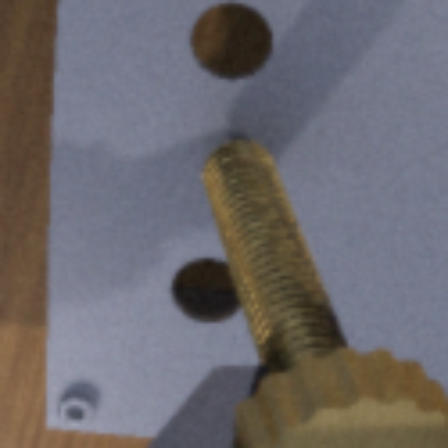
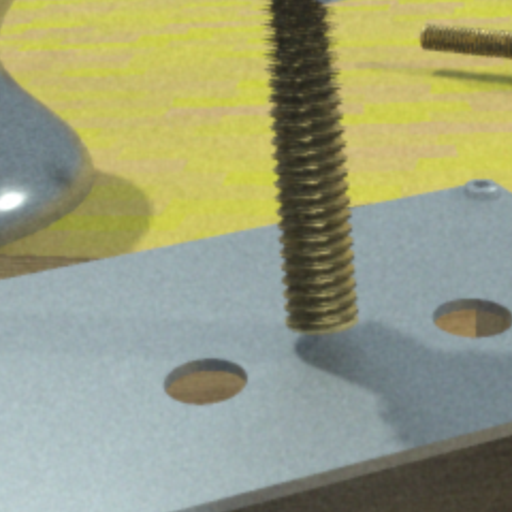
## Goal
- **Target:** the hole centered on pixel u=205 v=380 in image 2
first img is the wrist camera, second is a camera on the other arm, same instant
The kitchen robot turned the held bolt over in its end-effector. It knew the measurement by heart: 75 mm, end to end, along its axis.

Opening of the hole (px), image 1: x=231, y=41
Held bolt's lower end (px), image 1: x=237, y=170
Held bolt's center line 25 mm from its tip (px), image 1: x=268, y=256
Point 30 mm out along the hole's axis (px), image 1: x=224, y=120
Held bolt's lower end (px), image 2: x=322, y=323
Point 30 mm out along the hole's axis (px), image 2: x=186, y=199
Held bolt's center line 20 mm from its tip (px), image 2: x=312, y=199
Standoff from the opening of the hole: 3.4 mm
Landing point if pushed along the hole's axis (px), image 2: x=323, y=342
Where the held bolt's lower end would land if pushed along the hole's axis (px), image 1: x=238, y=161
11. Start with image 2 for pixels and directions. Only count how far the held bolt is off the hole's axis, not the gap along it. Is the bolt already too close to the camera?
No
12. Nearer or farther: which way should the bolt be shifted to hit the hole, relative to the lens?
Nearer
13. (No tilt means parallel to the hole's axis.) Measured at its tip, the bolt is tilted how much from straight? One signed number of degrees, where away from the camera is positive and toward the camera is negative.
-12°
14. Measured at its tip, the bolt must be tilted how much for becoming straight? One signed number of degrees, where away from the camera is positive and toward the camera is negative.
+12°
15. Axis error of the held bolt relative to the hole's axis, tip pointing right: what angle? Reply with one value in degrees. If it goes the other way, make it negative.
1
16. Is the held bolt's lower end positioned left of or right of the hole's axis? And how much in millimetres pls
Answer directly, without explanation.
18.7 mm right
